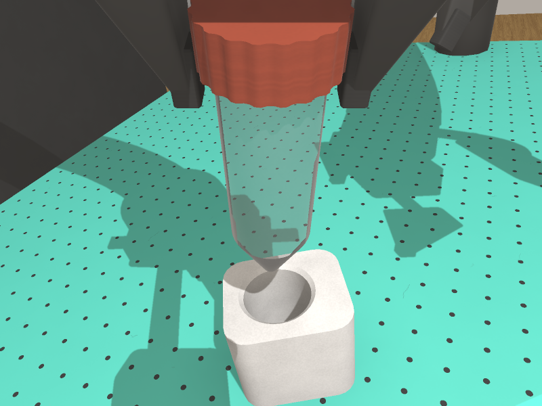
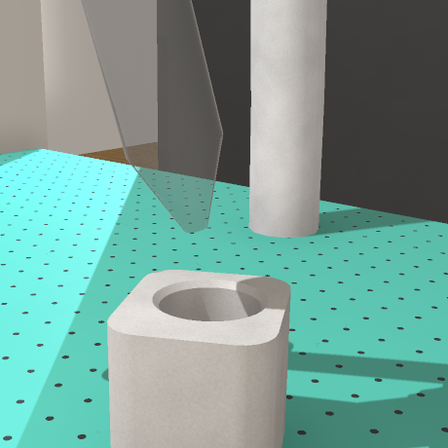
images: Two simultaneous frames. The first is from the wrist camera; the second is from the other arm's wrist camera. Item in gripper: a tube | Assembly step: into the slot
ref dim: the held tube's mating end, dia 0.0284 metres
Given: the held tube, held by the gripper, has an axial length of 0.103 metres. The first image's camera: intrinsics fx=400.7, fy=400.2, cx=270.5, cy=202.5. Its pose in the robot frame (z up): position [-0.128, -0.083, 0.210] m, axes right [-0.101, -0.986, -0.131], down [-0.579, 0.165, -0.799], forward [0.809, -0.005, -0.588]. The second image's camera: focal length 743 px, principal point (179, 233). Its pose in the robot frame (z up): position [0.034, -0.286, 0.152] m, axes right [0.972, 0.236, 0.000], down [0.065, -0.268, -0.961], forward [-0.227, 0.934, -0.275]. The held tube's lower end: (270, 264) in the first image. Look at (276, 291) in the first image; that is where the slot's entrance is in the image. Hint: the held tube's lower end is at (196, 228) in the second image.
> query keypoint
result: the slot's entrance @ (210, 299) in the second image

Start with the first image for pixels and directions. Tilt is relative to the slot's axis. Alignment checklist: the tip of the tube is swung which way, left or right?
left

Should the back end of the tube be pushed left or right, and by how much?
Left, 6°

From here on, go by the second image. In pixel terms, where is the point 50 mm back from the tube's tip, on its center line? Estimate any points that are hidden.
(152, 59)

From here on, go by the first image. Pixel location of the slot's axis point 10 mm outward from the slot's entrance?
(273, 276)

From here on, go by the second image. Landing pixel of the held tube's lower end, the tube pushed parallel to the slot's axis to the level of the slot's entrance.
(195, 297)

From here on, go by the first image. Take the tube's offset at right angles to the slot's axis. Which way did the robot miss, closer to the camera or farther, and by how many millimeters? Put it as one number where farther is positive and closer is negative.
-4 mm

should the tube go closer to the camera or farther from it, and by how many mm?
farther from the camera, 4 mm

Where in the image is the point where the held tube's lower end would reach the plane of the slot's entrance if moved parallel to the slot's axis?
(277, 299)

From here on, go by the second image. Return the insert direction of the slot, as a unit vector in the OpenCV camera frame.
[0.00, 0.96, 0.28]

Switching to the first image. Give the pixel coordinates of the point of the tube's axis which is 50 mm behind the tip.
(270, 177)

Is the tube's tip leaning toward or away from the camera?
It's leaning away from the camera.
